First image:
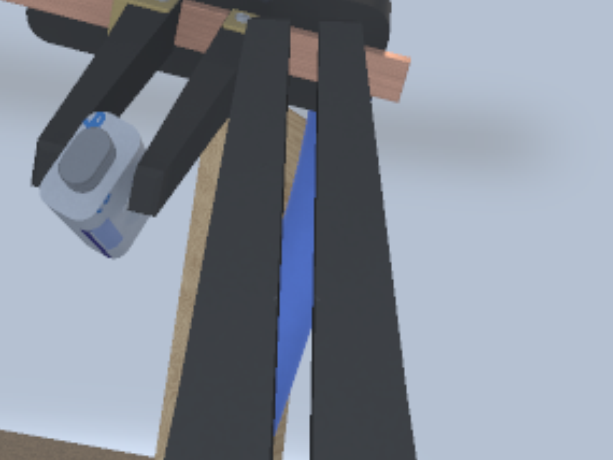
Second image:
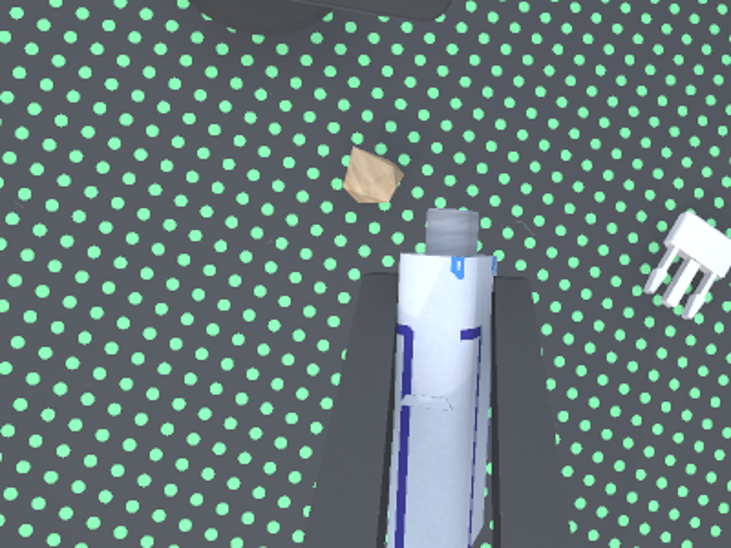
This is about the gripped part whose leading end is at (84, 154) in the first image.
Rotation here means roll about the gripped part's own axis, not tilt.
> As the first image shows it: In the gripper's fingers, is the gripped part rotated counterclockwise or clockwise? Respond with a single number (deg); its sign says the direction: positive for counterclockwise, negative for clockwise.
-15
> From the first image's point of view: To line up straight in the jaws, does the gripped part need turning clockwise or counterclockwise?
counterclockwise
